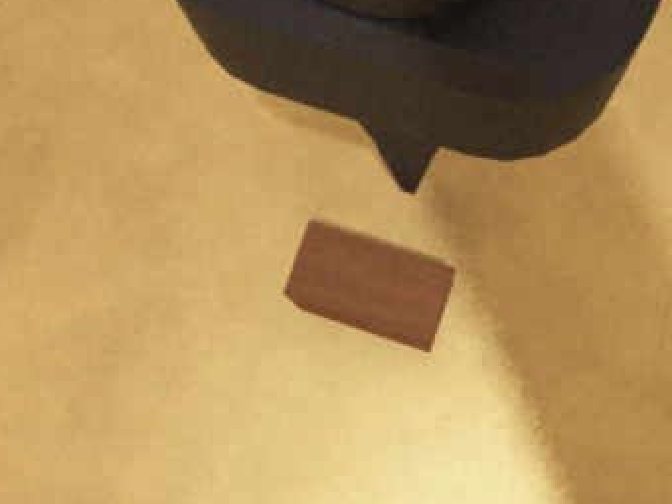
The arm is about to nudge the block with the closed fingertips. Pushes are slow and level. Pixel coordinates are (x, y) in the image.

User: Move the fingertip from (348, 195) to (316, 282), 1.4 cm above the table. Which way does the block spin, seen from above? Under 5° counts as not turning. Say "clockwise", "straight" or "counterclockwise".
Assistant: counterclockwise
